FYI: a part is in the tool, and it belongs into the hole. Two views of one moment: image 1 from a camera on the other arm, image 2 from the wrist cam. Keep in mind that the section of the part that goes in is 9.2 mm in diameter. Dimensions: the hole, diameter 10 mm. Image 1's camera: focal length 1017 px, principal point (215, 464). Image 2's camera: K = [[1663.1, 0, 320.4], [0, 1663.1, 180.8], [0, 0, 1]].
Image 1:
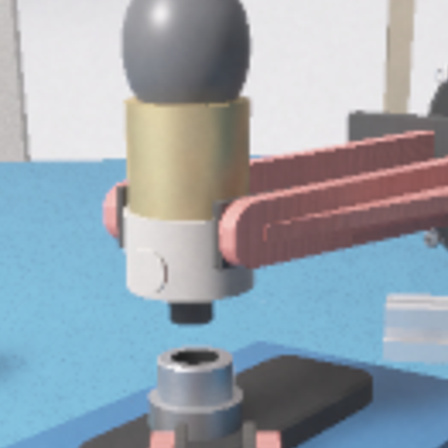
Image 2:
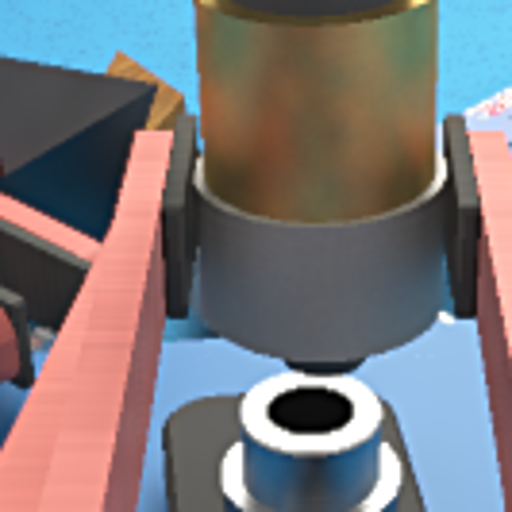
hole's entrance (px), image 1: (195, 356)
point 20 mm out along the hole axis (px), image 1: (192, 258)
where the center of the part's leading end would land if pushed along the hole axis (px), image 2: (324, 413)

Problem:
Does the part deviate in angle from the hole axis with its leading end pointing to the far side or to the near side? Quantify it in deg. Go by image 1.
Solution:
far side, 1°
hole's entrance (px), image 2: (310, 410)

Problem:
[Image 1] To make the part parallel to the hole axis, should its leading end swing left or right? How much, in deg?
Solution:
0°
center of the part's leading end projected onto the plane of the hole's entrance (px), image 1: (192, 354)
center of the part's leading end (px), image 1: (191, 319)
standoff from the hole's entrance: 7.4 mm
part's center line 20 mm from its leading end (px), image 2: (320, 187)
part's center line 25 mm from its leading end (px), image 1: (189, 192)
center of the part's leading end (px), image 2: (324, 356)

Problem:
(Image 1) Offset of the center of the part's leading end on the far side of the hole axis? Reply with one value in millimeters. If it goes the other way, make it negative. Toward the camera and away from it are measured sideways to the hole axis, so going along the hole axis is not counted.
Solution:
1.5

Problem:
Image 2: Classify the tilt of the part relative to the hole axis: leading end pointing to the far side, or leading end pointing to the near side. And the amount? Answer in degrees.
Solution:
near side, 1°
